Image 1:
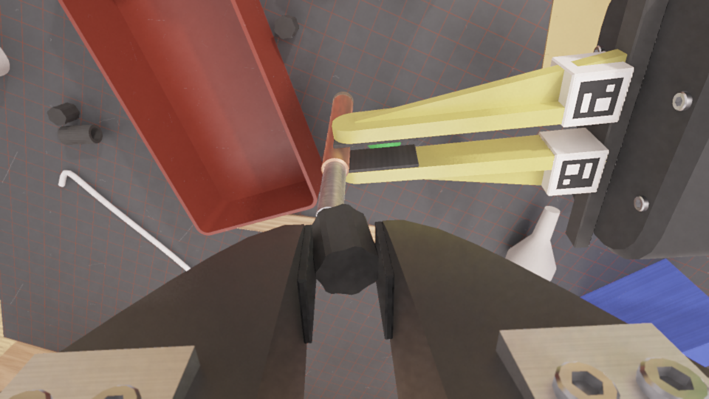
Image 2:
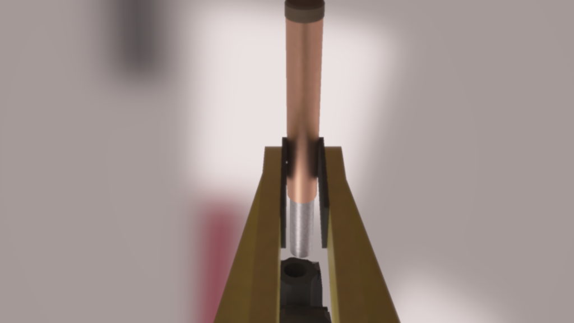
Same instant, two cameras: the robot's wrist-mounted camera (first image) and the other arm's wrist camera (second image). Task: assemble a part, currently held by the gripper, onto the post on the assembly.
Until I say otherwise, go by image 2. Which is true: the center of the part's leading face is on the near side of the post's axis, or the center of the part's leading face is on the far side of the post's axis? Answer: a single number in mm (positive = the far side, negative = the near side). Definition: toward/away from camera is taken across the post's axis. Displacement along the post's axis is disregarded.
-3.2
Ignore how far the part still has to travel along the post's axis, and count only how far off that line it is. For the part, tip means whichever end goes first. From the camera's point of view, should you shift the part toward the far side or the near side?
The far side
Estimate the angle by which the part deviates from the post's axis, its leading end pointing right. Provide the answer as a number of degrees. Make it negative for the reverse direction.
0.9
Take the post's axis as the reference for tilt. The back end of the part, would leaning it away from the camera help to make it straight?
Yes
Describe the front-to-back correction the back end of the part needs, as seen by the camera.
Leaning away from the camera
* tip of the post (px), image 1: (329, 217)
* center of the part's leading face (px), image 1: (338, 227)
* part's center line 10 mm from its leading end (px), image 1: (344, 252)
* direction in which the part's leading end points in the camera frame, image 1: [-0.17, -0.54, 0.82]
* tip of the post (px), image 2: (301, 249)
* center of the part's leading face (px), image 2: (295, 270)
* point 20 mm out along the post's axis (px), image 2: (300, 287)
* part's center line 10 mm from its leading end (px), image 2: (294, 293)
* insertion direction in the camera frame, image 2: [0.00, -0.79, -0.61]
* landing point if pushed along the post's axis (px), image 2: (295, 256)
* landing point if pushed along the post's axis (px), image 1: (339, 211)
